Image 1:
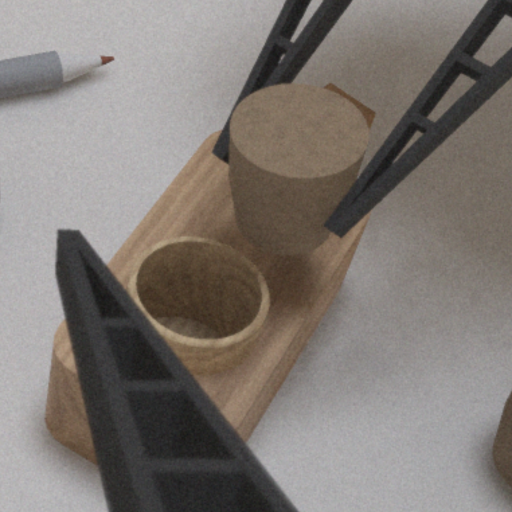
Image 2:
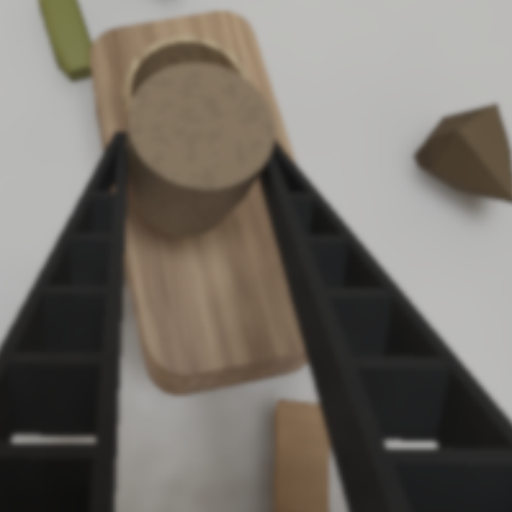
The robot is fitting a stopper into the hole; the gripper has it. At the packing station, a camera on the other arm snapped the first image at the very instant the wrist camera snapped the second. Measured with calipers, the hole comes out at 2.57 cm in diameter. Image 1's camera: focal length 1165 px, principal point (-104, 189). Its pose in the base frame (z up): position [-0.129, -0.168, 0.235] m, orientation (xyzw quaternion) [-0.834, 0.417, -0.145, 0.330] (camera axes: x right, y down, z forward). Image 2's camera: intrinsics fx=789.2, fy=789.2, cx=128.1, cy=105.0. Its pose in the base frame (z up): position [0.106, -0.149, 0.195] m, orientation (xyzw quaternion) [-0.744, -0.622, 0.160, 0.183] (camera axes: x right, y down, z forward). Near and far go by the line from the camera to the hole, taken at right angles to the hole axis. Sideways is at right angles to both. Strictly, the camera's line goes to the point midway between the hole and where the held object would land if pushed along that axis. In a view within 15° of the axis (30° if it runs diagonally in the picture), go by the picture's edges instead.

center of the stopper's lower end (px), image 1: (283, 219)
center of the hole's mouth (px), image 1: (198, 288)
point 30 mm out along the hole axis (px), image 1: (223, 192)
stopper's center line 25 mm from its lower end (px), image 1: (296, 138)
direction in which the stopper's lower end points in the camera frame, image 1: [0.14, 0.66, 0.73]
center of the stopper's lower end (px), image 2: (183, 192)
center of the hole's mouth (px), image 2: (187, 89)
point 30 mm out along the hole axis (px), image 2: (196, 12)
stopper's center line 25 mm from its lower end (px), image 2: (199, 130)
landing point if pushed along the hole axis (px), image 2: (182, 197)
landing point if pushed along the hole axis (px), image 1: (280, 227)
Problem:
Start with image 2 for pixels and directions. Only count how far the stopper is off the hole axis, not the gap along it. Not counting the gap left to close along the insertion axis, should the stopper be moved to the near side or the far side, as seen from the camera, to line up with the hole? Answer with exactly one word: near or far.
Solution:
far
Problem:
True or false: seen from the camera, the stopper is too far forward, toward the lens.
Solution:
True
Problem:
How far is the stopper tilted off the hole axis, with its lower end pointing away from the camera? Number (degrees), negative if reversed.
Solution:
-5
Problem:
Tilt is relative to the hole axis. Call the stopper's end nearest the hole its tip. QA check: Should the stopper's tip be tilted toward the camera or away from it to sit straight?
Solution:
The tip should be tilted 5° away from the camera.
